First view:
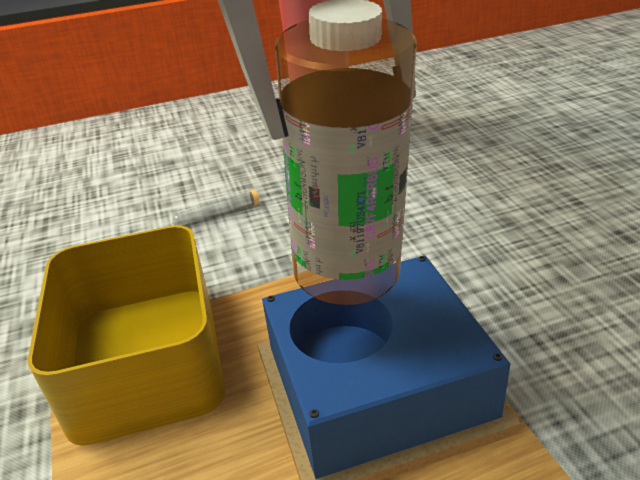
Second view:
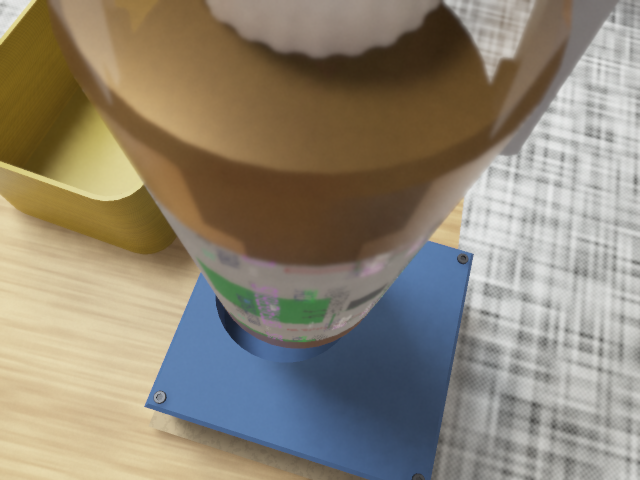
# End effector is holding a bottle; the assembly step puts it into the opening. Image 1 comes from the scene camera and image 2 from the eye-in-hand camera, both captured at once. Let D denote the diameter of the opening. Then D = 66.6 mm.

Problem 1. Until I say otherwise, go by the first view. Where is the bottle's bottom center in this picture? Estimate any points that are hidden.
(346, 268)
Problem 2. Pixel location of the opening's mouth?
(340, 324)
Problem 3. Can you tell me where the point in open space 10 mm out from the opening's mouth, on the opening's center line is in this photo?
(339, 312)
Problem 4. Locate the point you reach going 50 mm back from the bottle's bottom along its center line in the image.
(346, 200)
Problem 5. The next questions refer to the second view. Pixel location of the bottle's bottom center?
(298, 264)
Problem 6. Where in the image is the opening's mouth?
(287, 290)
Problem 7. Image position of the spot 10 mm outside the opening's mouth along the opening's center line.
(287, 283)
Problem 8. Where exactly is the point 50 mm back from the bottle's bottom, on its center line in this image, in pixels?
(301, 217)
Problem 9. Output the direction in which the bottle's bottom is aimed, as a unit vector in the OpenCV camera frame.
[-0.07, 0.31, 0.95]
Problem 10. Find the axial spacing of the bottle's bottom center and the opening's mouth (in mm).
45.5 mm
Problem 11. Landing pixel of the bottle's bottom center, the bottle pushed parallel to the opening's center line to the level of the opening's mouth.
(297, 298)
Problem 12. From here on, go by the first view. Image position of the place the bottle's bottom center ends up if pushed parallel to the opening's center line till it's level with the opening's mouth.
(350, 324)
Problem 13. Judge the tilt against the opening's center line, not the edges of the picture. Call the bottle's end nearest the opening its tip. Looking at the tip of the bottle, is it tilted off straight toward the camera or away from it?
Away
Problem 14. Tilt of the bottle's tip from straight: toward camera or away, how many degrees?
Away, 4°
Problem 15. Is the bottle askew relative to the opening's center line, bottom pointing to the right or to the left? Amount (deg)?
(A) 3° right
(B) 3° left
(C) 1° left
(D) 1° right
B
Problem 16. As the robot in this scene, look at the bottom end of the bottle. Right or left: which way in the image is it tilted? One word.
left
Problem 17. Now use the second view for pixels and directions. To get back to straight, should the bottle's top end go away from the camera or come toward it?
Away
